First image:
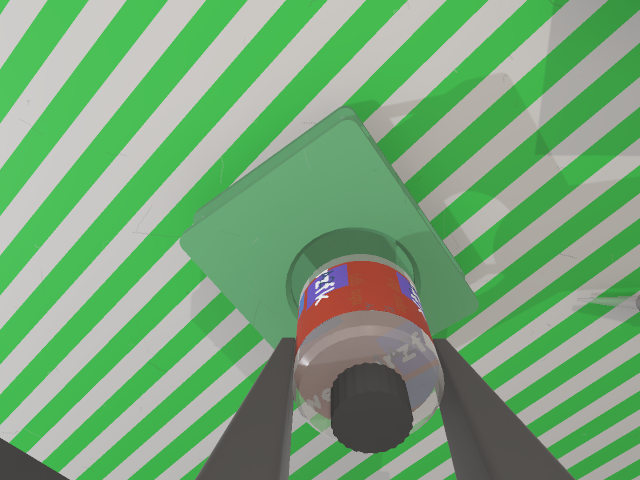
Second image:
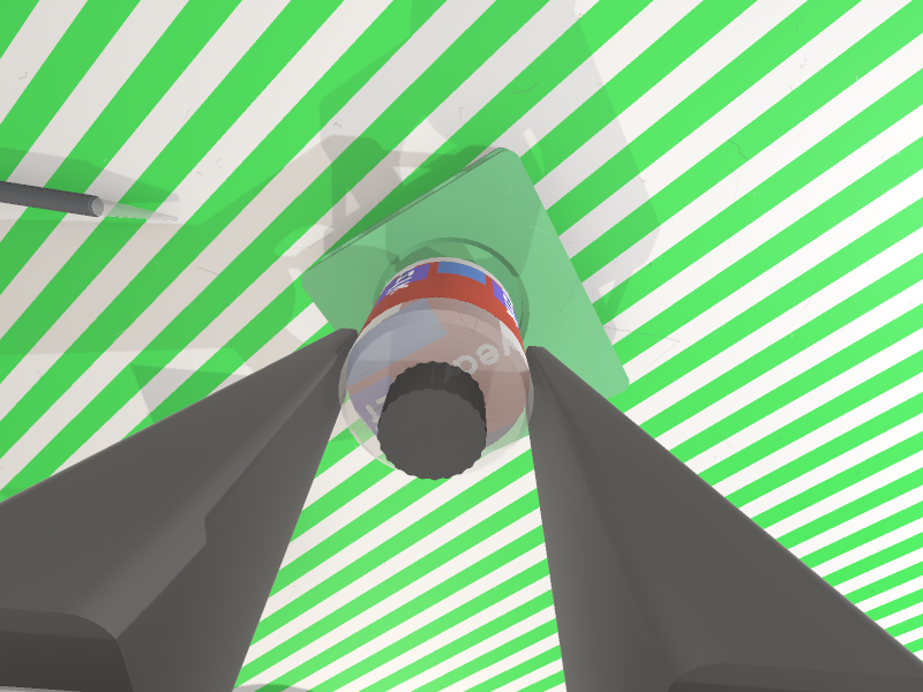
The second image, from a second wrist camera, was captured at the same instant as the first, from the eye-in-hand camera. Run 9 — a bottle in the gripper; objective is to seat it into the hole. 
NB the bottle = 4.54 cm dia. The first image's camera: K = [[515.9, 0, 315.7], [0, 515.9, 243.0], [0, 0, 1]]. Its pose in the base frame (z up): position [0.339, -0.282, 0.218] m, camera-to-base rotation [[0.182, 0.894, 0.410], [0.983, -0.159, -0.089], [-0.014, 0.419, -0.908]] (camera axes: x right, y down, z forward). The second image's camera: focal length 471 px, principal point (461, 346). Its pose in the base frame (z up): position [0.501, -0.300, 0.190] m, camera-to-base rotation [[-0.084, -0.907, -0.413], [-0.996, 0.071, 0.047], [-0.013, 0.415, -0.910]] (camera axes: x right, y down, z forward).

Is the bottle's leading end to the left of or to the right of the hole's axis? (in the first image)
right
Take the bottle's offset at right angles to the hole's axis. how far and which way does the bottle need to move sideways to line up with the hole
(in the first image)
1.4 mm left
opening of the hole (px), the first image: (353, 289)
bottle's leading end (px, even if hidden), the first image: (358, 304)
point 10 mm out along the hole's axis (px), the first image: (354, 302)
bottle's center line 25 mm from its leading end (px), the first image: (362, 343)
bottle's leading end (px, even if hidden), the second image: (445, 324)
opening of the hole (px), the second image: (450, 315)
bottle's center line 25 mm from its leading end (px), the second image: (441, 358)
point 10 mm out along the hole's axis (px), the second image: (449, 326)
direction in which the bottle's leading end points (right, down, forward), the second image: [0.01, -0.42, 0.91]
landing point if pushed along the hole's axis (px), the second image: (446, 313)
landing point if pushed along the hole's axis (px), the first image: (356, 291)
